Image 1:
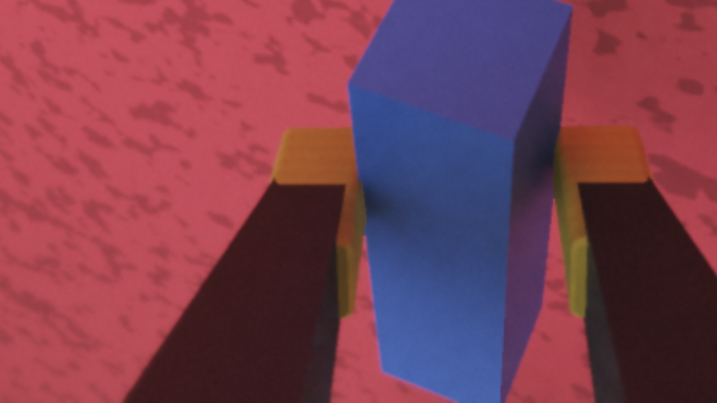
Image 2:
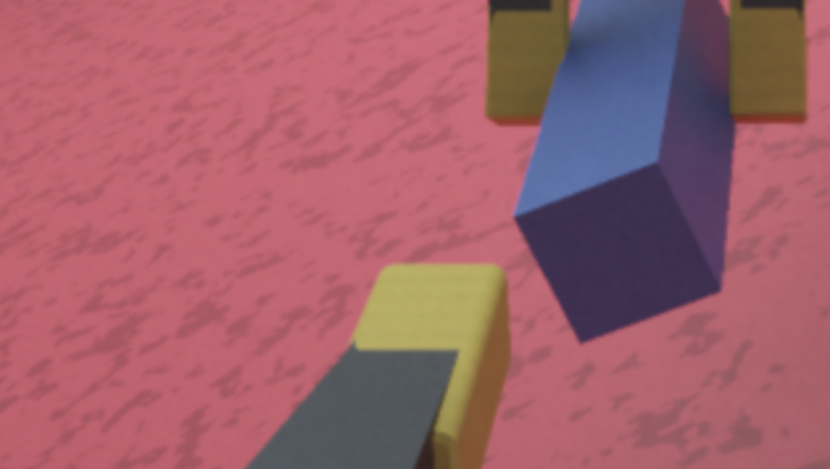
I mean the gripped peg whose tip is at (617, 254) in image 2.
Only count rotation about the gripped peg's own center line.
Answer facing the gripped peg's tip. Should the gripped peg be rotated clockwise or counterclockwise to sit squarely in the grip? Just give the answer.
clockwise
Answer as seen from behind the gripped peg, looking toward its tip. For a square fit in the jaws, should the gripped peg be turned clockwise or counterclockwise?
counterclockwise
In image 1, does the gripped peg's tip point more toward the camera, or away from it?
away
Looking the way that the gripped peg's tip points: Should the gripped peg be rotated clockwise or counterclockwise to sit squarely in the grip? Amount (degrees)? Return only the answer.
counterclockwise, 22°
